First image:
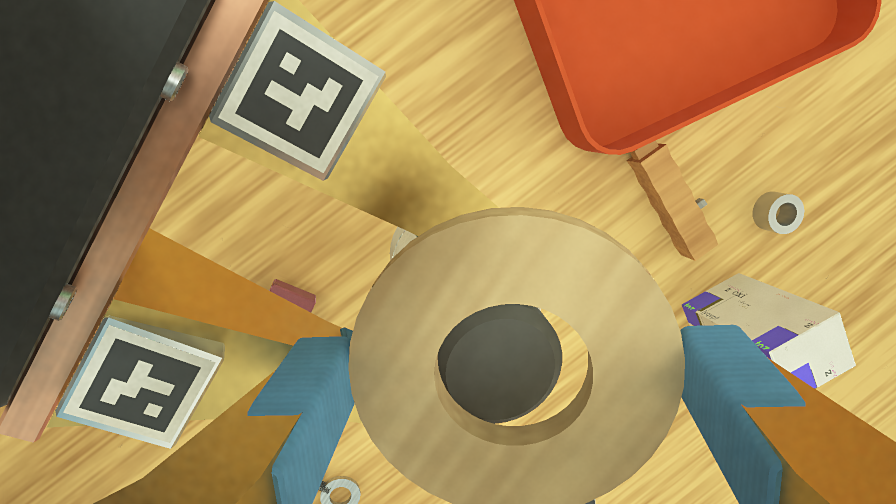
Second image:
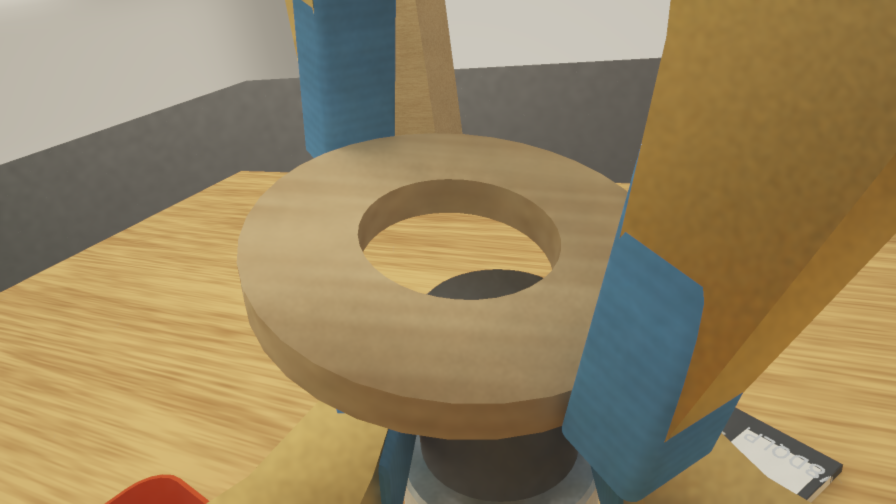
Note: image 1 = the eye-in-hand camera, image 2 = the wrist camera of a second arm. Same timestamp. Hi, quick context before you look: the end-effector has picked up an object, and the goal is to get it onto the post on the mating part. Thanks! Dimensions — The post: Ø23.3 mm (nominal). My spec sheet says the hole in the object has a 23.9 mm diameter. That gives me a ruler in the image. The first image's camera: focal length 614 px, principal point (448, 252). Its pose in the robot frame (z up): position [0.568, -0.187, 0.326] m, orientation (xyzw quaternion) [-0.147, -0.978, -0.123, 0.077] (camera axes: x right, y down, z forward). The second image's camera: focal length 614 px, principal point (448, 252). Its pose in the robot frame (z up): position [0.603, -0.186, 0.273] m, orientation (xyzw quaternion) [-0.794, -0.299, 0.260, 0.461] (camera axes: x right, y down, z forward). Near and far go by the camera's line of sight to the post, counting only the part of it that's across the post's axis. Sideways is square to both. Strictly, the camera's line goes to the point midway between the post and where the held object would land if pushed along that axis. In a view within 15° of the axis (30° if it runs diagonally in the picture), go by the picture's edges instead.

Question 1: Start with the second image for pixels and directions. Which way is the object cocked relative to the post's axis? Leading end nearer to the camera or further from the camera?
further

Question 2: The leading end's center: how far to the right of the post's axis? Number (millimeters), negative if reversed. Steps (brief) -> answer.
Leading end at (456, 267), post at (495, 303)
Gap along the axis ≈ 7.1 mm
Pushed straight on, it lands at (459, 316)
Its miss has a component of 36.3 px to the left
Scale that way ≈ 7.7 px/mm
Offset = 36.3 / 7.7 = 4.7 mm
Final answer: -4.7

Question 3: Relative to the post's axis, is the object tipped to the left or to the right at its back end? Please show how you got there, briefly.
Leading end at (456, 267)
10 mm back along its center line: (462, 198)
If it were straight, that would be at (452, 191)
The difference has a component of 10.4 px to the right
At about 8.73 px/mm, that's 10.4 / 8.73 = 1.2 mm
Its back end leans asin(1.2 / 10) = 7° that way, so its leading end points to the left
Final answer: right

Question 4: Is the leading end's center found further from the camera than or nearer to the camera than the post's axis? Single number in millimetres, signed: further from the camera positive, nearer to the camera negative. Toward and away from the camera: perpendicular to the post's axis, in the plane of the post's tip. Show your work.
The second image: leading end at (456, 267), post at (495, 303)
The first image: leading end at (512, 360), post at (501, 370)
Let g be the gap along the axis, d the offset away from the second image's camera, and s the offset to the right in the second image
s ≈ -4.7 mm
In the second image it looks 4.6 mm out along the axis: 0.85 g + 0.52 d + 0.02 s = 4.6
In the first image it looks 2.3 mm across the axis (right is positive): 0.58 d - 0.82 s = 2.3
Solving: g = 7.2 mm, d = -2.7 mm
Final answer: -2.7
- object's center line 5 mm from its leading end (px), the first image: (512, 376)
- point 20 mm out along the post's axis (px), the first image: (533, 436)
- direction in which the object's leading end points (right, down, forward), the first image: [0.08, -0.30, 0.95]
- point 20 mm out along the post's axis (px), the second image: (491, 157)
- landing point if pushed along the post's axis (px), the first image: (501, 341)

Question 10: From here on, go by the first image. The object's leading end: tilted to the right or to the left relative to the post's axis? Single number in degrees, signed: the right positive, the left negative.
12

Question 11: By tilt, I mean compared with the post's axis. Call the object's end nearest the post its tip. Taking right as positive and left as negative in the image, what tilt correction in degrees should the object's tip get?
-12°

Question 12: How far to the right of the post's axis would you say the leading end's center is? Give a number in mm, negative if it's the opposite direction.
2.4
